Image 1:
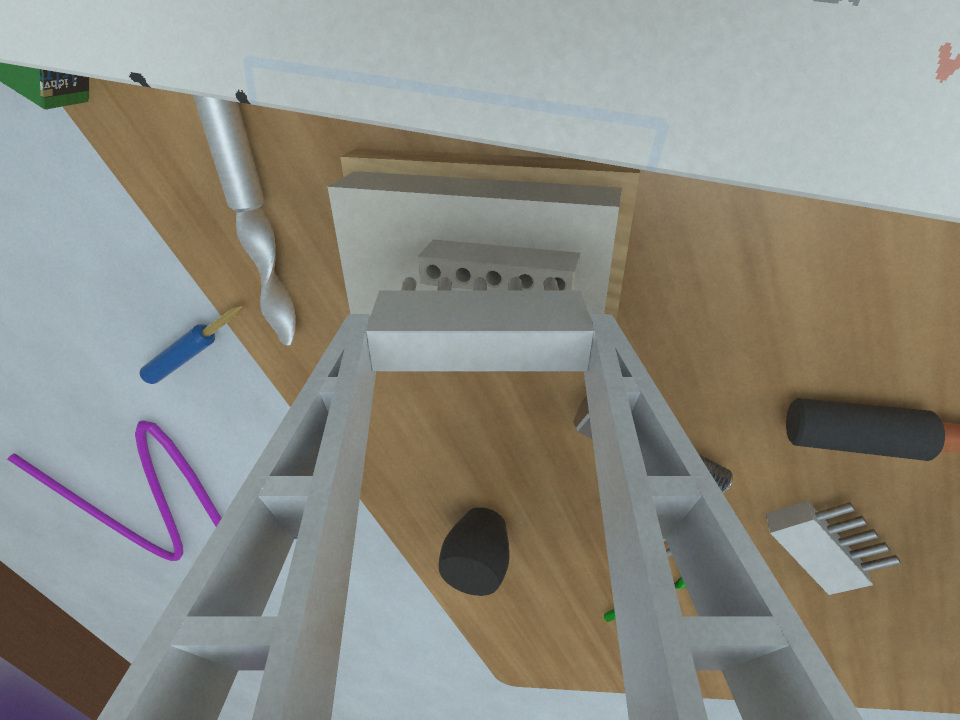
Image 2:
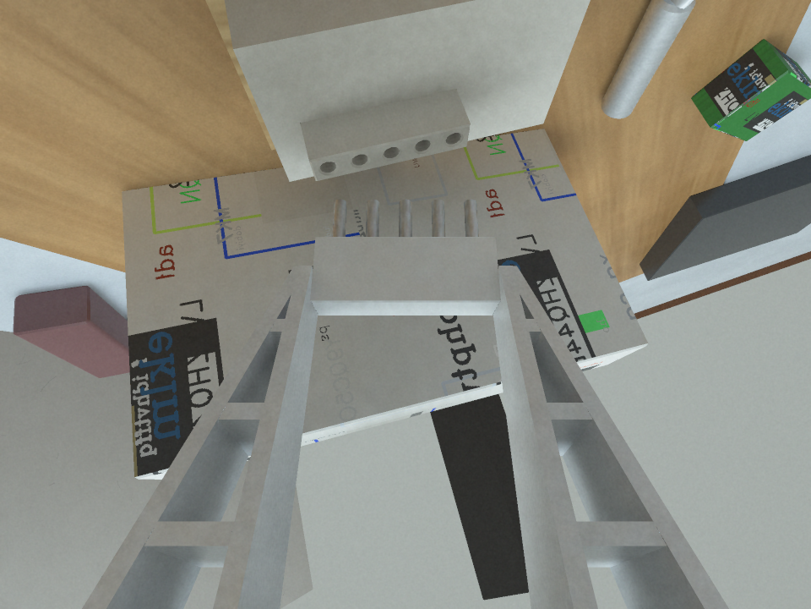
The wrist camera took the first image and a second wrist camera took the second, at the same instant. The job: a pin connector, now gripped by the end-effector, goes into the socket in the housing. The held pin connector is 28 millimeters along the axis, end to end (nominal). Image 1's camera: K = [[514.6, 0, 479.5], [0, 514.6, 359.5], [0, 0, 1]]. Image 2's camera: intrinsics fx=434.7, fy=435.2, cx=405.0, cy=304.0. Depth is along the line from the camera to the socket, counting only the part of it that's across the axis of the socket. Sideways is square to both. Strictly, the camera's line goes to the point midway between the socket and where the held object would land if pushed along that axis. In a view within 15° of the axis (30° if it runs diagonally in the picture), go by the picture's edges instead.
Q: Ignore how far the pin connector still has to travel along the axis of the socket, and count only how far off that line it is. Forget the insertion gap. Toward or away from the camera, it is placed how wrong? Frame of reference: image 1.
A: Too much toward the camera
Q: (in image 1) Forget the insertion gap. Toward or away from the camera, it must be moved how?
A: Away from the camera
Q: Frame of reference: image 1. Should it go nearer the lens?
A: No
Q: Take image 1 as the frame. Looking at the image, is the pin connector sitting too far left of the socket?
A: Yes
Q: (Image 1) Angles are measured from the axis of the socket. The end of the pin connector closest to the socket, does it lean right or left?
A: It leans left.
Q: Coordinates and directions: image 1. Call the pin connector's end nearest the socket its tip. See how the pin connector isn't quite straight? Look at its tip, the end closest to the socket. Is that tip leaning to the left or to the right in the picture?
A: Left
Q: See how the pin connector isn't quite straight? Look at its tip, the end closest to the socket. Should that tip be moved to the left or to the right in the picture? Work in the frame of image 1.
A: Right
